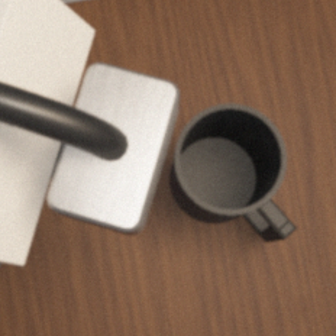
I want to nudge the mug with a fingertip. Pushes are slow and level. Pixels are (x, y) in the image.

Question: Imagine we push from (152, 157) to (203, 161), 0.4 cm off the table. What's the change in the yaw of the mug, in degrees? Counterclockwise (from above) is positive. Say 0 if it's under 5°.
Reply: -11
